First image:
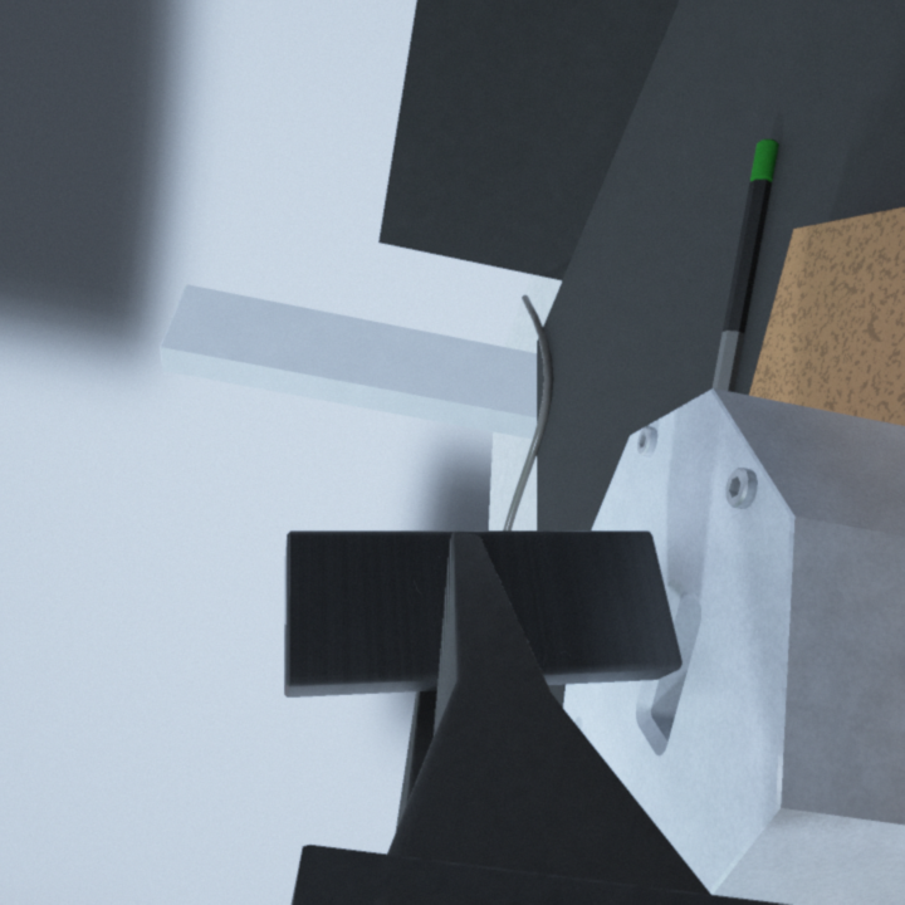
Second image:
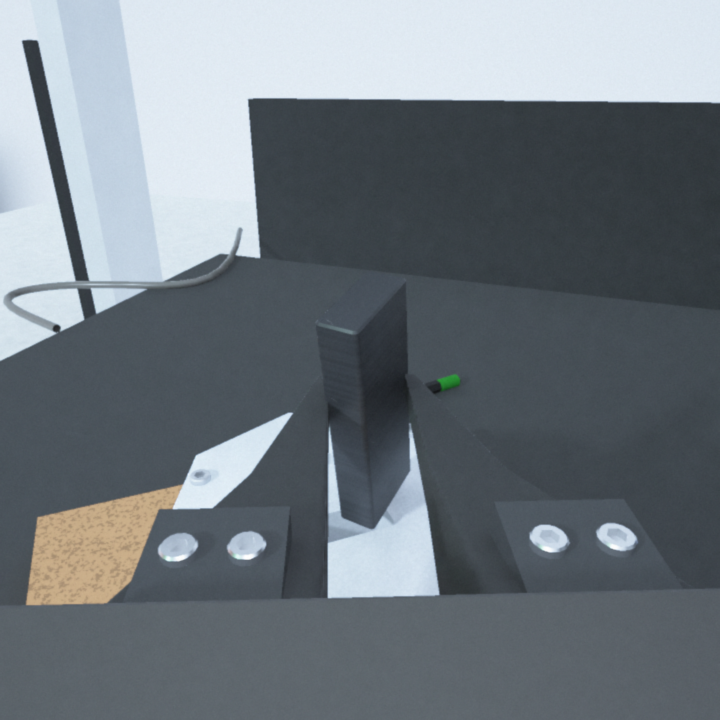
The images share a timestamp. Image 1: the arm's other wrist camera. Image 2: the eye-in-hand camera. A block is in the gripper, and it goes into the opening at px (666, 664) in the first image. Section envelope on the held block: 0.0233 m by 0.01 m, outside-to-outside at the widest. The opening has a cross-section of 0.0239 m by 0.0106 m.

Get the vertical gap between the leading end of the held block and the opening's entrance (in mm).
3.8 mm

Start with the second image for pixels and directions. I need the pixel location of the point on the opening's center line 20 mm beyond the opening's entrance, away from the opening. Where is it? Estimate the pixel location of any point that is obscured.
(345, 454)

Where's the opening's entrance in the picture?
(346, 517)

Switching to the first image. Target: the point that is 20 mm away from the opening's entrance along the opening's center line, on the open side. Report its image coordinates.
(551, 646)

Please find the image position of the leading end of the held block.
(654, 604)

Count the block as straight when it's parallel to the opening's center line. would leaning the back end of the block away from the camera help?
yes

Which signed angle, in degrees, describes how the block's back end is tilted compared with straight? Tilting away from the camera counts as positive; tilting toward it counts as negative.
-5°

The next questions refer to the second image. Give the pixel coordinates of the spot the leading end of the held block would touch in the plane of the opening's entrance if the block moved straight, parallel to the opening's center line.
(376, 503)

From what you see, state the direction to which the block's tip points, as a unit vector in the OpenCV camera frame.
[0.08, 0.80, 0.60]

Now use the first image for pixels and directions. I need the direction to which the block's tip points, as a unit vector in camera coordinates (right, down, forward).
[0.98, 0.02, 0.22]

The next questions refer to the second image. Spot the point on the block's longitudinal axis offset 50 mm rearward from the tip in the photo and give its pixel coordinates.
(365, 341)

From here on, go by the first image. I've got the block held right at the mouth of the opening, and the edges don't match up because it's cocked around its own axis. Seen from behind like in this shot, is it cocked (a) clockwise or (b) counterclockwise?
b

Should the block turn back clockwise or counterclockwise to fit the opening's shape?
clockwise

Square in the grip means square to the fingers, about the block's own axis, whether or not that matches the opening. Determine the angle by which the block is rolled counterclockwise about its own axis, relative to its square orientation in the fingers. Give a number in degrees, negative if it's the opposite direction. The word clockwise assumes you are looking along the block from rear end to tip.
-31

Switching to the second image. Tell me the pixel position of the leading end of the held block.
(376, 492)

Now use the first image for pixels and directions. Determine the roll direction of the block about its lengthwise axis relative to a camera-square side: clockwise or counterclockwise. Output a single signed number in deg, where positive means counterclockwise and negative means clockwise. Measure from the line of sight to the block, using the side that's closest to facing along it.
16

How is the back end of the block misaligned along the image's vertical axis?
Tilted down

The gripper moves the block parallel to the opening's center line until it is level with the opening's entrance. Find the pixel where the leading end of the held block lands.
(675, 607)

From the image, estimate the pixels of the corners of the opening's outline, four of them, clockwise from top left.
(672, 586), (697, 611), (660, 746), (638, 712)

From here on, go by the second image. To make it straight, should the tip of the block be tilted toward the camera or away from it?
The tip should be tilted 11° toward the camera.
